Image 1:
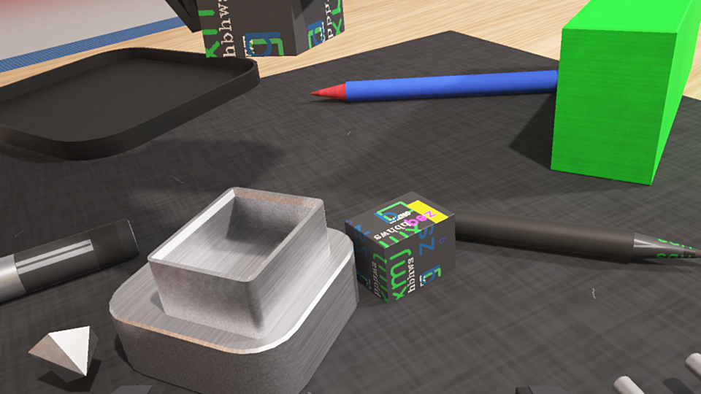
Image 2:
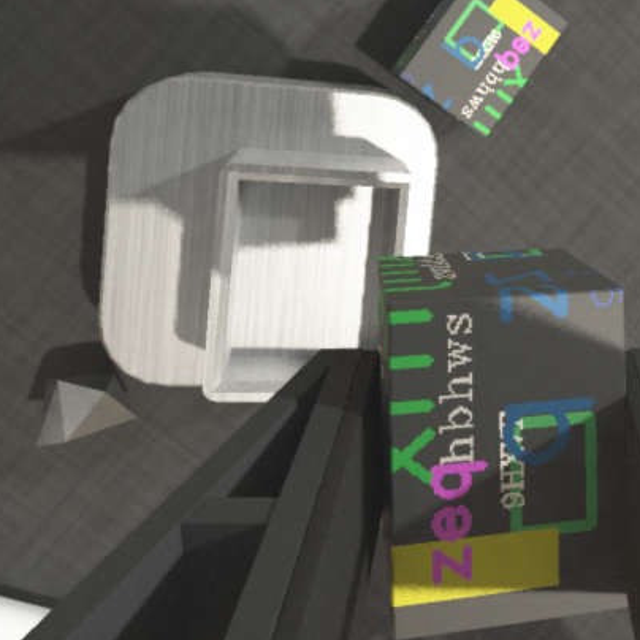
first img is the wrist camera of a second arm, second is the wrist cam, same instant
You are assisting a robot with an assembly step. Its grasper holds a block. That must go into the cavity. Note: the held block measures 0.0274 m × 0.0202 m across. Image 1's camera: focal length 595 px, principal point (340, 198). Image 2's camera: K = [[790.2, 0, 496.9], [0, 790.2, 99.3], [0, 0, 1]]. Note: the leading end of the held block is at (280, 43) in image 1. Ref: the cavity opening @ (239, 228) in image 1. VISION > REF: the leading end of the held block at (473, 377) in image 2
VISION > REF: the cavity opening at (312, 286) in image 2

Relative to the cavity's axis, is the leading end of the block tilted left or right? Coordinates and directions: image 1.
Left
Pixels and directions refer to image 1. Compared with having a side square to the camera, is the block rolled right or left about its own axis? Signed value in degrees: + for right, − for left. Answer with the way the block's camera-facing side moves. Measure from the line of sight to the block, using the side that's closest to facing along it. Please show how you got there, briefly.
Across its leading end, its midline runs from (239, 45) to (323, 42)
Square to the camera, that would run from (233, 49) to (326, 38)
So it's rolled about 27° left
Answer: -27
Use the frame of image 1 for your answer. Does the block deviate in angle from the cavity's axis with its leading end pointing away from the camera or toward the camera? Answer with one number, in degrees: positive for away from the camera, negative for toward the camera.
-5
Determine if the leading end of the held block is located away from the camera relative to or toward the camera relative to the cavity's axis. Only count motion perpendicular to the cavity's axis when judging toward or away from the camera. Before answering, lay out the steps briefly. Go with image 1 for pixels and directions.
Image 1: leading end at (280, 43), cavity at (239, 228)
Image 2: leading end at (473, 377), cavity at (312, 286)
Let g be the gap along the axis, d the offset away from image 1's camera, and s the offset to the right in image 1
s ≈ 17.4 mm
In image 1 it looks 37.2 mm out along the axis: 0.86 g + 0.51 d - 0.03 s = 37.2
In image 2 it looks 9.6 mm out along the axis: 0.3 g - 0.78 d - 0.55 s = 9.6
Solving: g = 47.6 mm, d = -6.3 mm
Answer: Toward
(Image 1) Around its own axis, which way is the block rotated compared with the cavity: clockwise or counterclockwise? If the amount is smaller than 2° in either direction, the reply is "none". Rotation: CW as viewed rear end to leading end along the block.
Counterclockwise
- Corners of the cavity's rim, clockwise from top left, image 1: (159, 255), (234, 191), (312, 203), (246, 274)
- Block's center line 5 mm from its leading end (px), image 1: (277, 20)
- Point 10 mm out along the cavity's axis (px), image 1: (232, 194)
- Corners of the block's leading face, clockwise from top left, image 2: (377, 256), (560, 247), (564, 494), (381, 514)
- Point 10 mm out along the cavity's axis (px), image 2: (311, 306)
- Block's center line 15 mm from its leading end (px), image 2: (499, 432)
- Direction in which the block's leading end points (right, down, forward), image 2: [-0.19, 0.01, 0.98]
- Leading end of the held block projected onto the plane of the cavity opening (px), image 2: (422, 258)
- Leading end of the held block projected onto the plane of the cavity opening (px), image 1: (308, 227)
